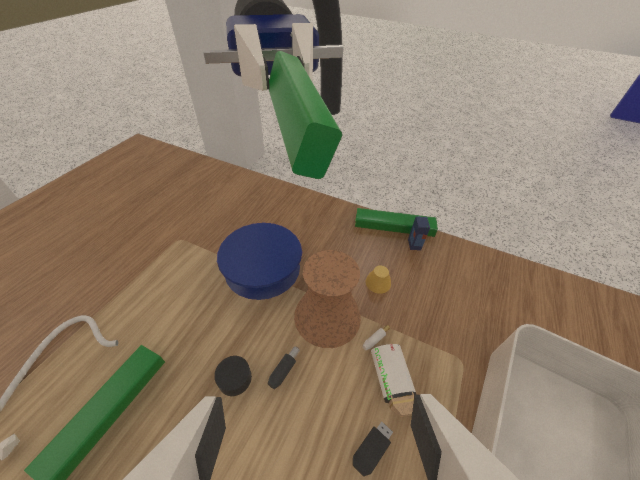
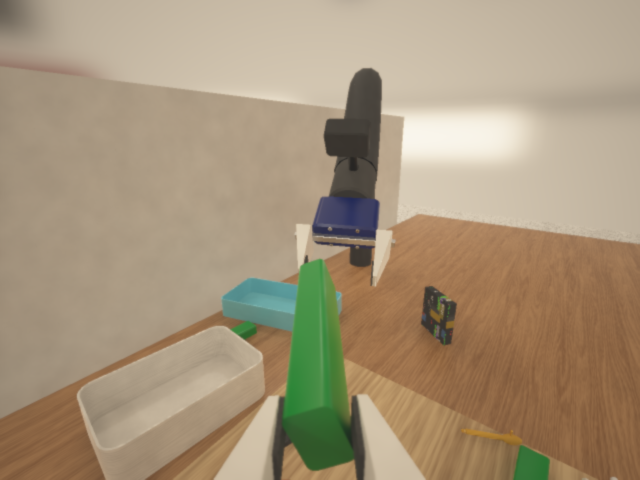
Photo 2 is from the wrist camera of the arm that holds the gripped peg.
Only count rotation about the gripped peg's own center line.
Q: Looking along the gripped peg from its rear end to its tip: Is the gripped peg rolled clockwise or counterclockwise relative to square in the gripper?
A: Counterclockwise

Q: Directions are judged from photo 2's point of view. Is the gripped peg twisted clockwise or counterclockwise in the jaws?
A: Counterclockwise

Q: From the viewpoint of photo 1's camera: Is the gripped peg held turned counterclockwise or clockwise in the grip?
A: Clockwise
